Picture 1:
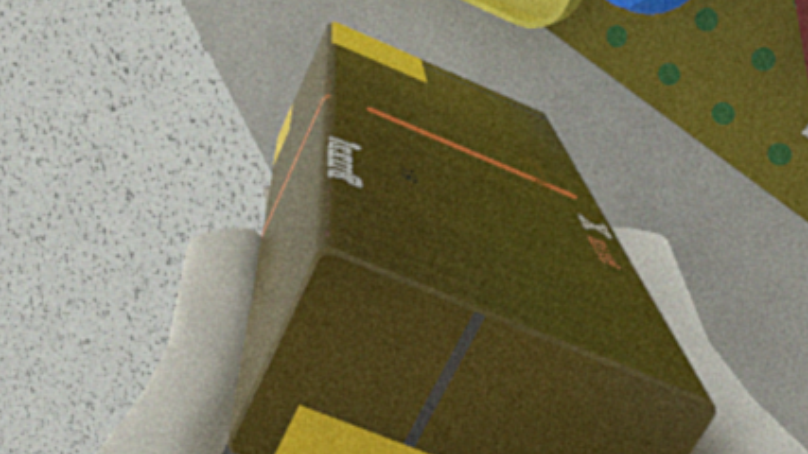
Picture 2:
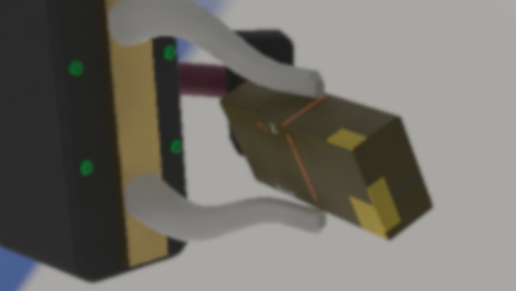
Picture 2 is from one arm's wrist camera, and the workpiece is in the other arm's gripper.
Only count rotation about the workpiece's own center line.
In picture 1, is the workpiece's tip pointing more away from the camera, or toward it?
away
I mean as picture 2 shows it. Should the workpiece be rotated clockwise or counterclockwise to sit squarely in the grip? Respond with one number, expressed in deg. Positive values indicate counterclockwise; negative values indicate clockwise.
-24
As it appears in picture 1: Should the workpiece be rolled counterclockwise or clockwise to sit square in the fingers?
counterclockwise
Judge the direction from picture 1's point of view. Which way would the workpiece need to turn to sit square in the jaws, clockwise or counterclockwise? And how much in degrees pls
counterclockwise, 24°
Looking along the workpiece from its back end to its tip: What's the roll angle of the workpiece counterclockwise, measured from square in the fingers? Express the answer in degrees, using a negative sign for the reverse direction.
-24
